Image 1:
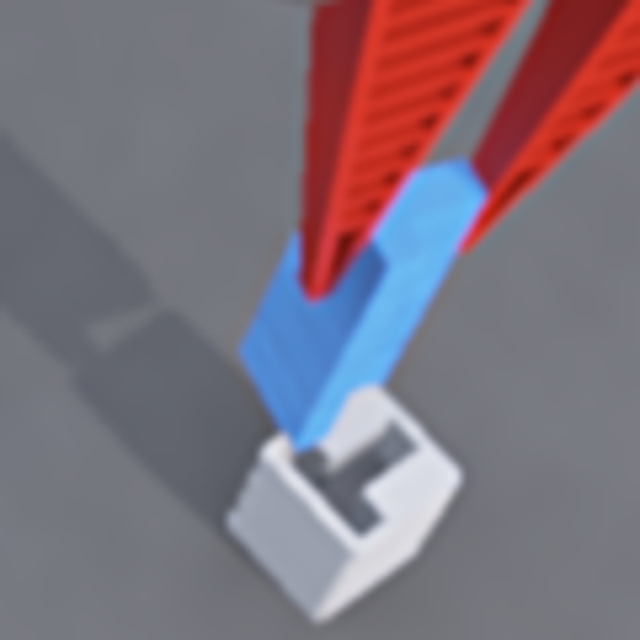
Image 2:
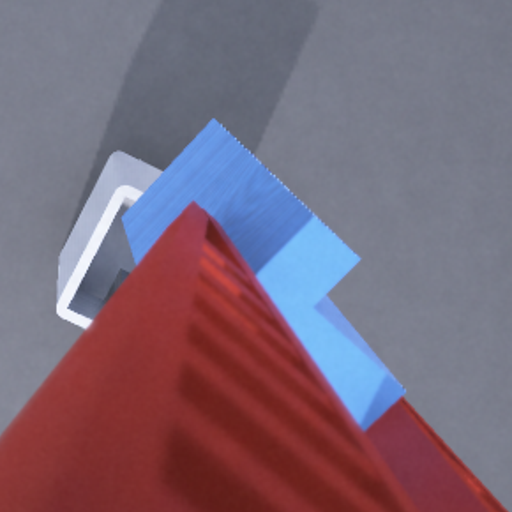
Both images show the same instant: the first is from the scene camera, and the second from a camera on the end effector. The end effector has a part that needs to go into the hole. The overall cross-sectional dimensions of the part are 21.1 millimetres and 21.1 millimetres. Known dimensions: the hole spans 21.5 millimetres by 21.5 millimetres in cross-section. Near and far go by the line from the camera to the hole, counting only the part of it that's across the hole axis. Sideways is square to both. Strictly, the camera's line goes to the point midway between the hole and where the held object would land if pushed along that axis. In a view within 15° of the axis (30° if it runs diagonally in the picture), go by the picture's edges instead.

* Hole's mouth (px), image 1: (362, 464)
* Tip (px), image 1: (318, 382)
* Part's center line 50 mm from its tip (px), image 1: (403, 223)
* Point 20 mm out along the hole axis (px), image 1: (394, 409)
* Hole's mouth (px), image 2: (153, 280)
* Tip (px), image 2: (214, 211)
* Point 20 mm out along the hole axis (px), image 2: (163, 324)
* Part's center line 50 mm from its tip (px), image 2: (292, 327)
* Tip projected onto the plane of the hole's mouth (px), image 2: (211, 205)
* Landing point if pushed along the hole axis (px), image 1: (313, 392)
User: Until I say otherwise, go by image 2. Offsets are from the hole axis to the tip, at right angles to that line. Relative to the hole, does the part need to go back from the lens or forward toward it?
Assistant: Back from the lens, 8.9 mm.
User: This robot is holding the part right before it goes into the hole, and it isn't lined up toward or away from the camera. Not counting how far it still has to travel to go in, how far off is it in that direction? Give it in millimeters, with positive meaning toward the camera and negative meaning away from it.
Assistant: +8.9 mm
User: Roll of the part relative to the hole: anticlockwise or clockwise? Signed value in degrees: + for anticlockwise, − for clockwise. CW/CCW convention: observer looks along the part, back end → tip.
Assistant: -16
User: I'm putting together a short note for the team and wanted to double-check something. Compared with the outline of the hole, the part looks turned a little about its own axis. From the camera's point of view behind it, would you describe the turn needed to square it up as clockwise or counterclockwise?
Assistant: Counterclockwise
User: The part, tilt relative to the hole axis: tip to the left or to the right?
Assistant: Left
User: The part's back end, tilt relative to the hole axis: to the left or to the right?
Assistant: Right
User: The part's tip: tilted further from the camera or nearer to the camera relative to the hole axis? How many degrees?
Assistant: Nearer, 1°
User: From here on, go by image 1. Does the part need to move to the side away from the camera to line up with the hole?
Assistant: No
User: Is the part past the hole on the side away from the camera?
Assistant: Yes
